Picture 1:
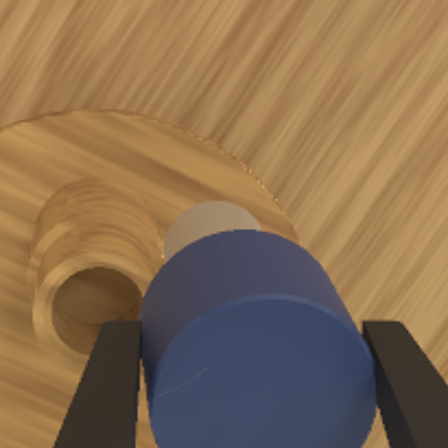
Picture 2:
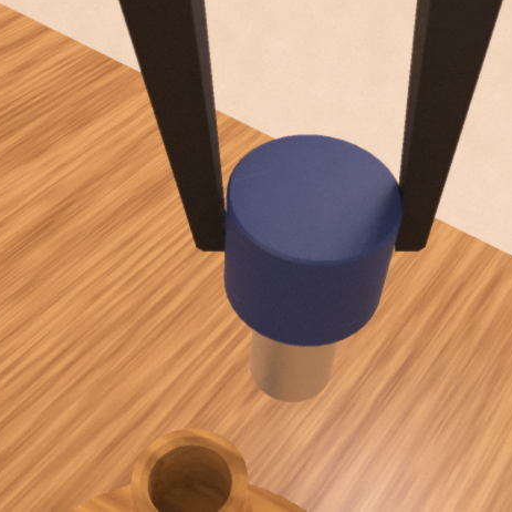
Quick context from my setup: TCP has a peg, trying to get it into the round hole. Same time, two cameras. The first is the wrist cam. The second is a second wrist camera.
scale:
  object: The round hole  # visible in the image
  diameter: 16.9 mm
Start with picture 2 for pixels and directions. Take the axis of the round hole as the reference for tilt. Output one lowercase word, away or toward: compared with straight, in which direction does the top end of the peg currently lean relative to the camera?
toward
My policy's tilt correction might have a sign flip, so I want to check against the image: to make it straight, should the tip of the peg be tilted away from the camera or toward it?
The tip should be tilted toward the camera.
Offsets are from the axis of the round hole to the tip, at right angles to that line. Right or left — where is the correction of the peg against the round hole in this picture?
Left
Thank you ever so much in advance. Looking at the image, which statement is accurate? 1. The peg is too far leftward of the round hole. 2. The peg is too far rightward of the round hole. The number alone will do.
2
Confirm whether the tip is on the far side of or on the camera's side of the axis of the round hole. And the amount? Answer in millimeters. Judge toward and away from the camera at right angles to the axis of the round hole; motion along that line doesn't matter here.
far side, 16.3 mm
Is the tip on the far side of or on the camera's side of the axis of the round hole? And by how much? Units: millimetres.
far side, 16.3 mm
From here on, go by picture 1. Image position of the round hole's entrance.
[98, 314]
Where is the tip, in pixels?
[214, 249]
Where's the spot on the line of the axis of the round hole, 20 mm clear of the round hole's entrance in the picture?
[99, 357]
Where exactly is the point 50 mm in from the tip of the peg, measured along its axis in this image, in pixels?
[264, 400]
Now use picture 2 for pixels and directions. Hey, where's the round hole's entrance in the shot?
[190, 479]
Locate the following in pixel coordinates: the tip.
[290, 365]
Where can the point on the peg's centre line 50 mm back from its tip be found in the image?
[315, 197]
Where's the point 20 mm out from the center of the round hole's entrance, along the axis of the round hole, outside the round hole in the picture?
[188, 424]
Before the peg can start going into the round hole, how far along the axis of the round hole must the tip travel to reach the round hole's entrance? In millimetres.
17.0 mm
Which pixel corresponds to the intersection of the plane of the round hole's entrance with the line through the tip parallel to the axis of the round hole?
[285, 412]
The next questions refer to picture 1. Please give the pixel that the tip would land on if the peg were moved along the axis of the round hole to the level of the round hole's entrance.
[203, 221]
